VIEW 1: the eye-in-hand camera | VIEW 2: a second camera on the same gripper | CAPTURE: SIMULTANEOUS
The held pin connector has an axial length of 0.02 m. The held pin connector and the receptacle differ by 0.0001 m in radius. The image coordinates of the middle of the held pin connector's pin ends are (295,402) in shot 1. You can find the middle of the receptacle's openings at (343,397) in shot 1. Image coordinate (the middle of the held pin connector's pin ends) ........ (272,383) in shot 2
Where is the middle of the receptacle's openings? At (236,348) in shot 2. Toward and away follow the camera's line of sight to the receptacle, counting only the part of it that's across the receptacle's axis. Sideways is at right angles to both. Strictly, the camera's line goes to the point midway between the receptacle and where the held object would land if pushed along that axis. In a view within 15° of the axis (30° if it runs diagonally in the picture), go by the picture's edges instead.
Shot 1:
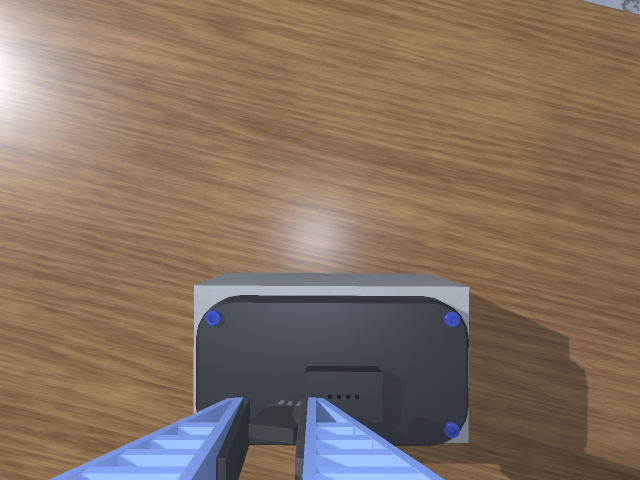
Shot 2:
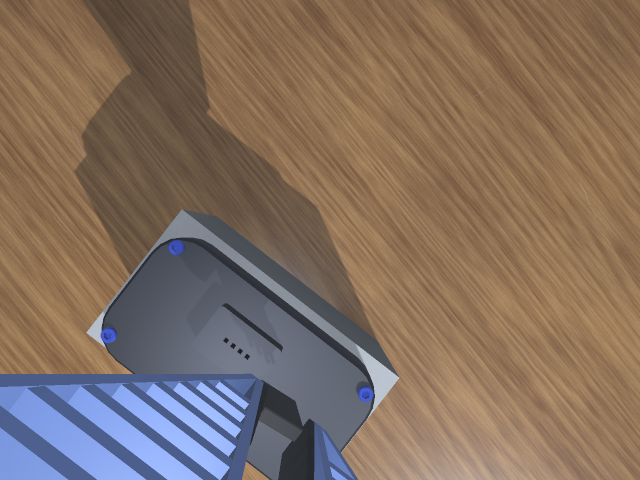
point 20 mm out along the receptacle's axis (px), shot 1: (349,428)
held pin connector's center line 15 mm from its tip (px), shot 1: (277,425)
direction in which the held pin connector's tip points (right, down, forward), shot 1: [0.25, 0.00, 0.97]
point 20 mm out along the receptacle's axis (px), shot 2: (221,370)
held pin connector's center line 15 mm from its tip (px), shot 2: (278,413)
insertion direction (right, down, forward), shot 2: [0.00, 0.00, 1.00]
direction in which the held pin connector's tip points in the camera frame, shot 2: [-0.20, -0.15, 0.97]
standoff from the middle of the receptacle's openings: 0.47 cm
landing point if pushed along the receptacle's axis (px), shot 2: (273,377)
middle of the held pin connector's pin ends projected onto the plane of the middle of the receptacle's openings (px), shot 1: (296,396)
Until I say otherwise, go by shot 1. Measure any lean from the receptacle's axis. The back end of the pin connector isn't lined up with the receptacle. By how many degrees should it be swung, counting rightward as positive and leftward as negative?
+14.4°
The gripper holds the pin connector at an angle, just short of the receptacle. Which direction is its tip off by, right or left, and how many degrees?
Right, 14.4 degrees
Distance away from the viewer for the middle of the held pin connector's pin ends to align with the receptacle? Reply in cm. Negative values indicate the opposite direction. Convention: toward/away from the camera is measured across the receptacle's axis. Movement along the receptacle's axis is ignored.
+0.06
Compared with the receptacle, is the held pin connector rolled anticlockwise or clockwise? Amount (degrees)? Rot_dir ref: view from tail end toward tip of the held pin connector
0.3 degrees anticlockwise
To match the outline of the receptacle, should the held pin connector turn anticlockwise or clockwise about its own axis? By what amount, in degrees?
0.3 degrees clockwise
